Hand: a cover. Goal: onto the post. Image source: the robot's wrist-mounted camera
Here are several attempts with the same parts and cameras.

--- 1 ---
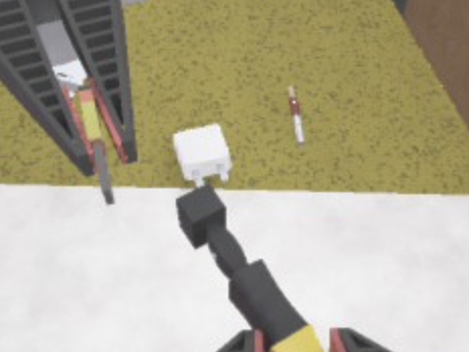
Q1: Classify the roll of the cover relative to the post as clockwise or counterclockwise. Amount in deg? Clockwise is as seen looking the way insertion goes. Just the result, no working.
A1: 0.0 deg

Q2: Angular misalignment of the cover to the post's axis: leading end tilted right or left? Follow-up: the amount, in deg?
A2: 16.8 deg left
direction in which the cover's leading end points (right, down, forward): [-0.56, -0.78, 0.29]

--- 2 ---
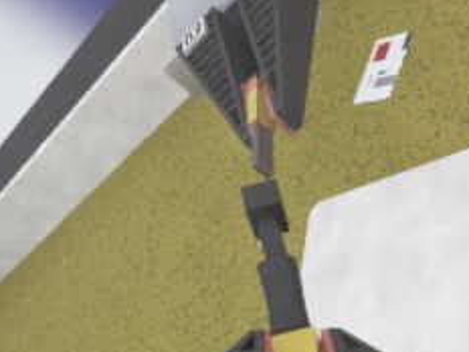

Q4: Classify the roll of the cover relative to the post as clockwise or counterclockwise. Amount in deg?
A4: 31.7 deg clockwise

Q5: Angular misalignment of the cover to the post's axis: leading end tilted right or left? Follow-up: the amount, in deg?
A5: 8.8 deg left
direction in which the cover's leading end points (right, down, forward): [-0.19, -0.85, 0.50]

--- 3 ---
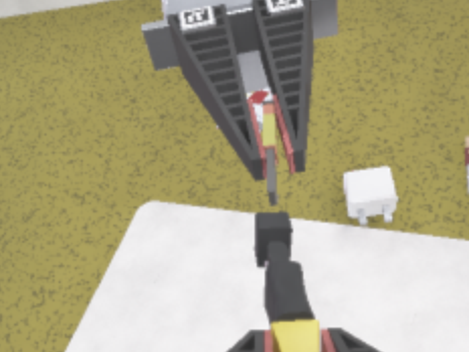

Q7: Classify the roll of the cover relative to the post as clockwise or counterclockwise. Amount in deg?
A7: 10.4 deg clockwise

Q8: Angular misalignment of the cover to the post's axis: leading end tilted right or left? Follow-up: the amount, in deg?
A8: 6.0 deg left
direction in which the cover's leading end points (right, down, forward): [-0.15, -0.65, 0.75]
